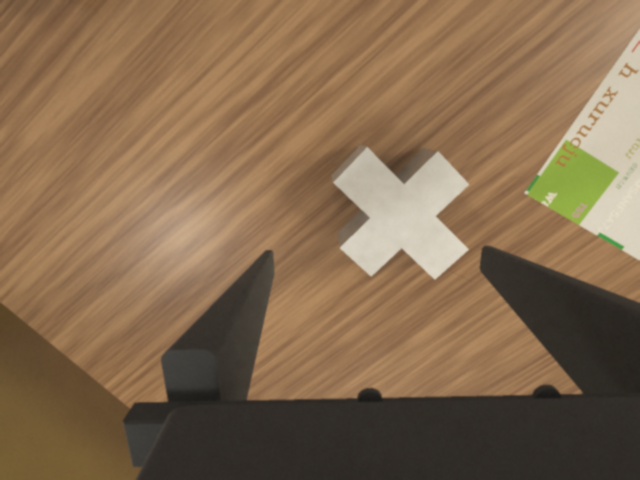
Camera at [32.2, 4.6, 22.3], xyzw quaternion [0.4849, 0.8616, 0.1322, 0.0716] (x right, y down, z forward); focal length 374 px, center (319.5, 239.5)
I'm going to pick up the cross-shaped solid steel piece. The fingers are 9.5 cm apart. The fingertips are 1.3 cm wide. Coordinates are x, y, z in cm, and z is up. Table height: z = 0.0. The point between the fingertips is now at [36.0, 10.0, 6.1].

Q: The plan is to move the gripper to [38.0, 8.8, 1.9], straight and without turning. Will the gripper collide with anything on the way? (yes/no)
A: yes
